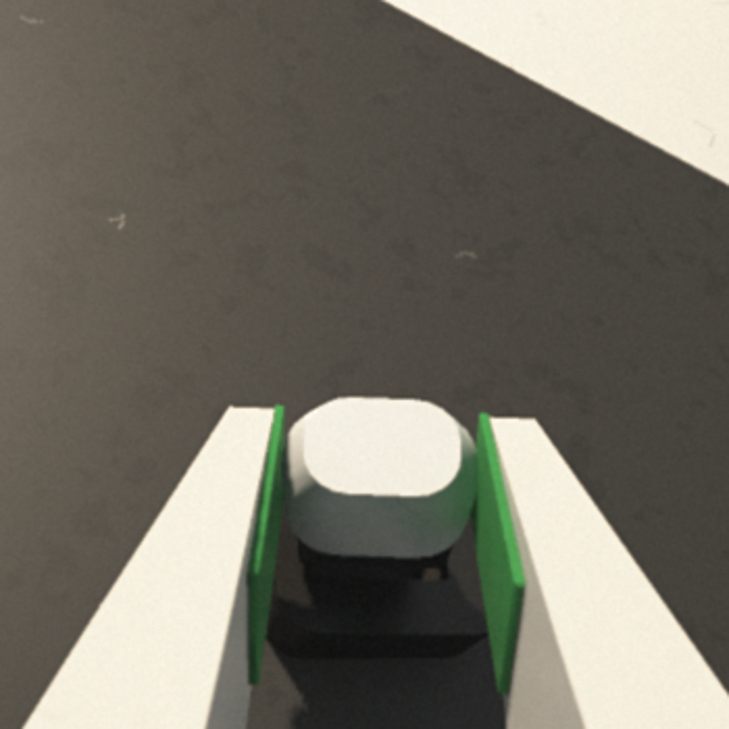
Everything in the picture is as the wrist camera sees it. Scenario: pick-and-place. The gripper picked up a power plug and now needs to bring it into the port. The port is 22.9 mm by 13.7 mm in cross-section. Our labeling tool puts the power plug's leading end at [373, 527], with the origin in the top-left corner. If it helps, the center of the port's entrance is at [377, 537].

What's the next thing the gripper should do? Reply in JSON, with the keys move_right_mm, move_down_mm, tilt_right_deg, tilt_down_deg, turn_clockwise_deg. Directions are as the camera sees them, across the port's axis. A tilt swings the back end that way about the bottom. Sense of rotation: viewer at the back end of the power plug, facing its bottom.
{"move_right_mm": 2.1, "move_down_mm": -0.3, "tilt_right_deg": 16, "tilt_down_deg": -2, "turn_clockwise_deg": -7}
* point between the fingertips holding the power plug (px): [379, 458]
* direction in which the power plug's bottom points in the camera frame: [-0.03, 0.44, 0.90]
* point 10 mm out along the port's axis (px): [398, 512]
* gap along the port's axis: 4.4 mm
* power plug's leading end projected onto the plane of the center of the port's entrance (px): [364, 537]
